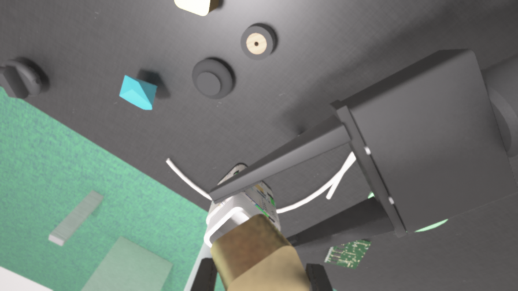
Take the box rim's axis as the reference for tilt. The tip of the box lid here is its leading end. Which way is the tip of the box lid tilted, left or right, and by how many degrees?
Left, 21 degrees

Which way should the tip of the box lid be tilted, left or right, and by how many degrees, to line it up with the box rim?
Right, 21 degrees

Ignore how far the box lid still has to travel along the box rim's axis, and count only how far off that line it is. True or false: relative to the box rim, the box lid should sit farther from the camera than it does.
False

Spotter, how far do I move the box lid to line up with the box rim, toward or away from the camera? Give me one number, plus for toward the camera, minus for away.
+1 mm

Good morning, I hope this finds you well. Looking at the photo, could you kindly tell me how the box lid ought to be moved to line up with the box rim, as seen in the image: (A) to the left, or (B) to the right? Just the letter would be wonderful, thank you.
A

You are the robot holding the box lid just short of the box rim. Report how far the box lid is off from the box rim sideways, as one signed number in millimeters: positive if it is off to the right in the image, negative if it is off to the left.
+4 mm

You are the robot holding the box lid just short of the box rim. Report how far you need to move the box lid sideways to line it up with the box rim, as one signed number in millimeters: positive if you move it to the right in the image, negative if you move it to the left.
-4 mm

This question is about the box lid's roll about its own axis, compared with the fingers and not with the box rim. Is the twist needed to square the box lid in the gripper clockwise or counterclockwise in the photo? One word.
clockwise

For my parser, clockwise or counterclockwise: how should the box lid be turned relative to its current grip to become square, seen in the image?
clockwise

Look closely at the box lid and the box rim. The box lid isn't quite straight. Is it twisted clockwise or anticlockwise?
clockwise

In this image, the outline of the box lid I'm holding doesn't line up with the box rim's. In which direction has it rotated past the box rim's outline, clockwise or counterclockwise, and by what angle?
Clockwise, 21°.

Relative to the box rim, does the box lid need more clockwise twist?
No.

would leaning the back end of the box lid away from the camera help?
no
